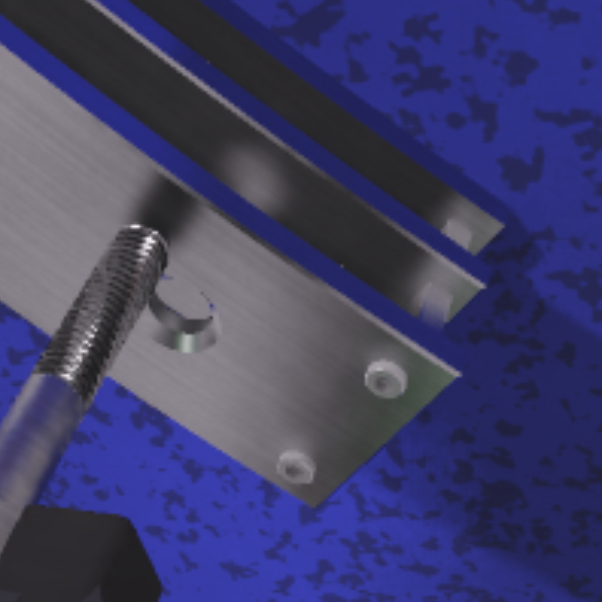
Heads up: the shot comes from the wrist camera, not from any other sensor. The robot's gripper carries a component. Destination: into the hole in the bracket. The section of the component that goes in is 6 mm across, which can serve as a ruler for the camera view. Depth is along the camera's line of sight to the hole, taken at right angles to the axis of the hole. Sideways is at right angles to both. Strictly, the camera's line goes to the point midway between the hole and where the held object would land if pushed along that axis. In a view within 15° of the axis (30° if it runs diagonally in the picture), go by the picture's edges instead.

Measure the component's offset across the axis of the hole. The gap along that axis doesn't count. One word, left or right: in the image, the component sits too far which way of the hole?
left
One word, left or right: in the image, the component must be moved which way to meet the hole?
right
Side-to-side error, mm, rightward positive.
-6.0 mm
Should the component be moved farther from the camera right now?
Yes
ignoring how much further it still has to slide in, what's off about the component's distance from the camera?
it's too close
